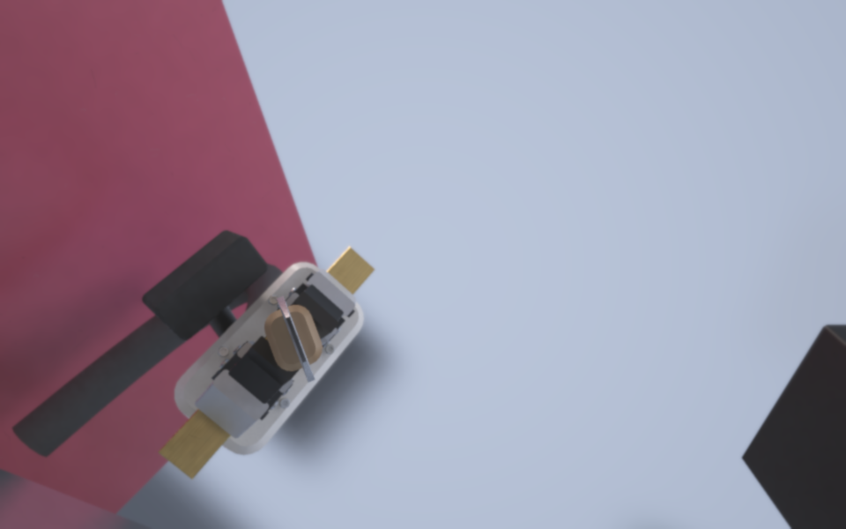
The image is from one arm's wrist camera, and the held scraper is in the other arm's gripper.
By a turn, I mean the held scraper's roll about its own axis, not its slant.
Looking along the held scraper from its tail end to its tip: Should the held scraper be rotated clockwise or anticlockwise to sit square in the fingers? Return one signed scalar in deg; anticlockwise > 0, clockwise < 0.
-28
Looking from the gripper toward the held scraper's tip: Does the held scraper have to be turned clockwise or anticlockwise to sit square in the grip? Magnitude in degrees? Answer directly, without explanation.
Clockwise, 28 degrees
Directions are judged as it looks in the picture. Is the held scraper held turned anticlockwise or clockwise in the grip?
Clockwise
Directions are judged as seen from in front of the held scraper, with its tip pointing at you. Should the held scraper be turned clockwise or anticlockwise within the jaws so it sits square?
Anticlockwise
